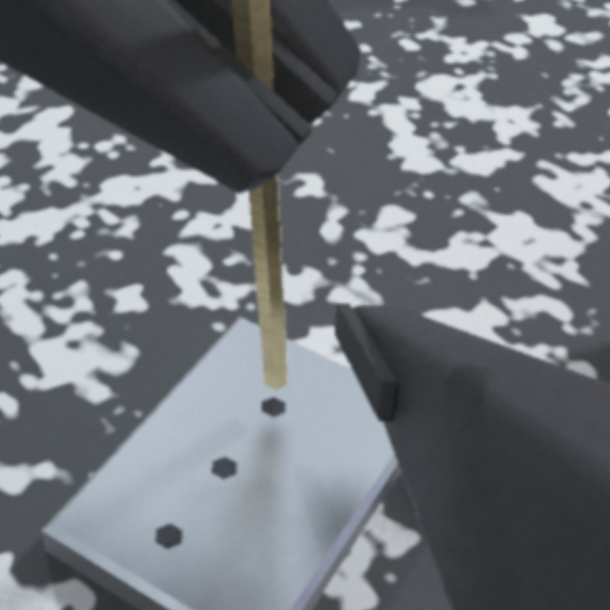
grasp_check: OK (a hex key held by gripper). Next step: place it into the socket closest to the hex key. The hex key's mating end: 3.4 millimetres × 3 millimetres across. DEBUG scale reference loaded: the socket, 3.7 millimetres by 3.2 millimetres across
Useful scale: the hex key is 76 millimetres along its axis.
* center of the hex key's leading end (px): (276, 379)
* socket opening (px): (273, 407)
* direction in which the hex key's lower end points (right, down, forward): [0.08, 0.61, 0.79]
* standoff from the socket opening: 5.4 mm
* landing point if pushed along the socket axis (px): (274, 407)
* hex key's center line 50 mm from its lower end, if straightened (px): (305, 30)
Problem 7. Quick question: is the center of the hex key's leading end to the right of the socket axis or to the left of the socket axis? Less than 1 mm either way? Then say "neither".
neither
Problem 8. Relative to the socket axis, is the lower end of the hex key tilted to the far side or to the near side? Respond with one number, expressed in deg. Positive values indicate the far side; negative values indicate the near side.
11
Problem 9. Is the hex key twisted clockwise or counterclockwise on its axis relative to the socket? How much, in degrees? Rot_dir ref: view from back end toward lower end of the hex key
0°
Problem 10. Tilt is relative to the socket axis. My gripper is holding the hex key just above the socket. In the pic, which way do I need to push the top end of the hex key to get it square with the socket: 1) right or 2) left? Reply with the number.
1
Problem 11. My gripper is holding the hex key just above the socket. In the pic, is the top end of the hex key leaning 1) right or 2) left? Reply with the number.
2
